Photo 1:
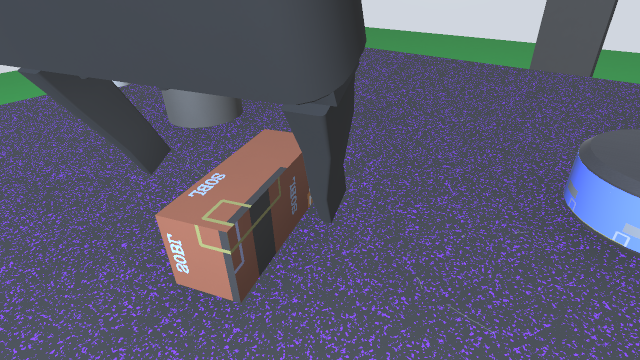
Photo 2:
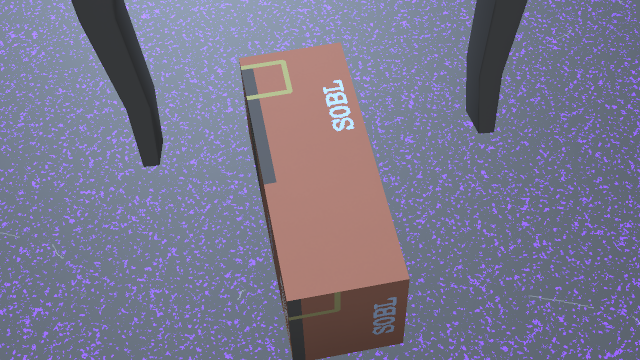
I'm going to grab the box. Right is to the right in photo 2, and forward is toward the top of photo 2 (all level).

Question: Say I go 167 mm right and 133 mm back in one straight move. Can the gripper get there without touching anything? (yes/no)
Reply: no
